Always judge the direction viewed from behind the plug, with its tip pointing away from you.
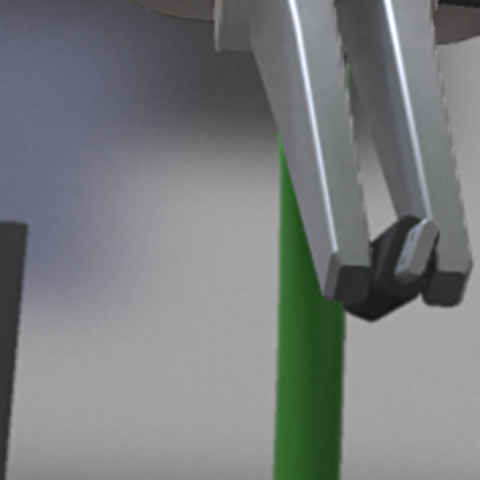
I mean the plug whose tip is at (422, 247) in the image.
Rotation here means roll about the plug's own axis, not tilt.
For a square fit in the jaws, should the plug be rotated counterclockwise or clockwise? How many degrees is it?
Clockwise, 19°

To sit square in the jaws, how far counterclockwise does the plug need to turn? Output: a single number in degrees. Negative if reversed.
-19
